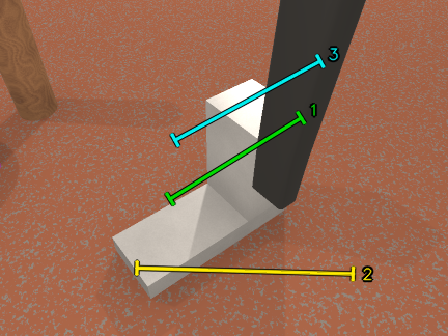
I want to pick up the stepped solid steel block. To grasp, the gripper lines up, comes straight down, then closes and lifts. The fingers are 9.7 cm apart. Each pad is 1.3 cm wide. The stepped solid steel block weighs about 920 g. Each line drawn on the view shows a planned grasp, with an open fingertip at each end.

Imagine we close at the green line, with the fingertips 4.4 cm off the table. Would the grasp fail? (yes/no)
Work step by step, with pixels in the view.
Open fingertips: [170, 199] and [301, 117]
Way in: clear.
The fingers overlap it by 3.0 cm from their tips.
Width at the pads: 3.0 cm
Once gripped, the pads press on it head-on.
Weight: about 920 g
Center of mass: [230, 181], 1.3 cm horizontally from the middle of where it's gripped
The pads can hold that.
Answer: no
